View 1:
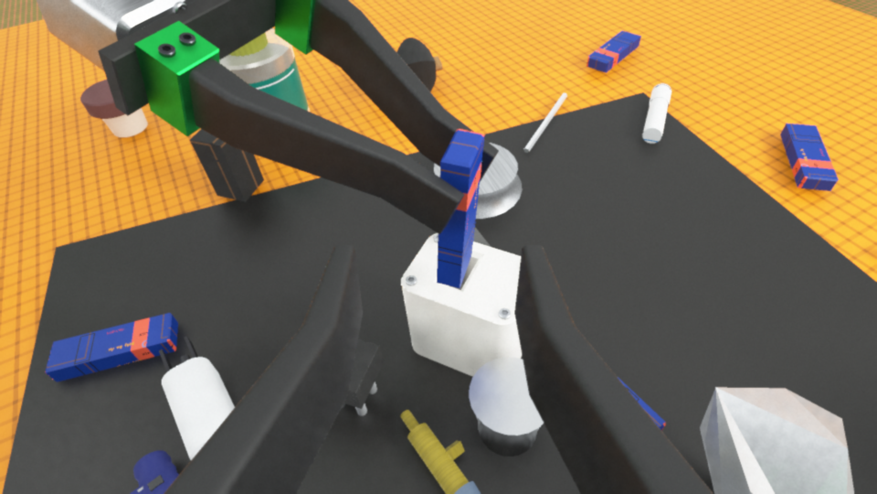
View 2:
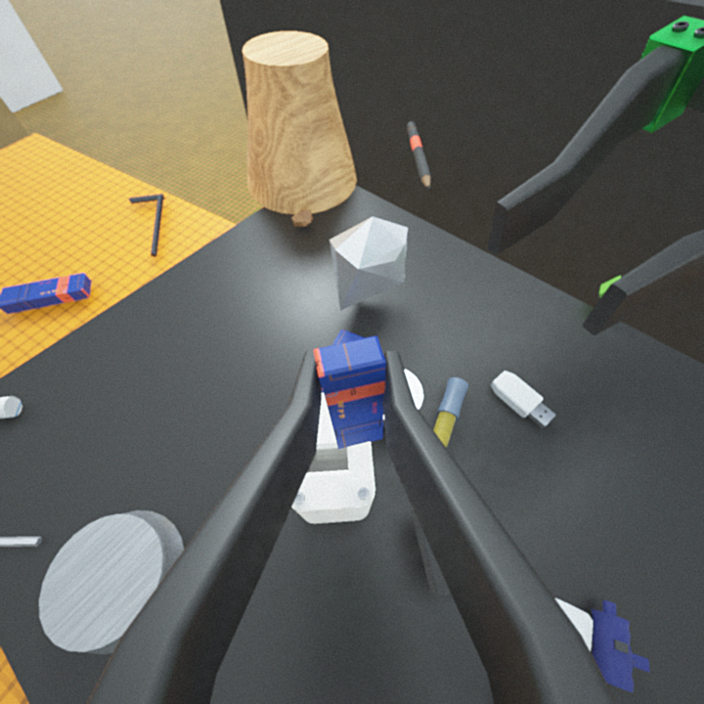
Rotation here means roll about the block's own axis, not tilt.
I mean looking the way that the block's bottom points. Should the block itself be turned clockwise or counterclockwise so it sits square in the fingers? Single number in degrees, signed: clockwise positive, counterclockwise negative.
13
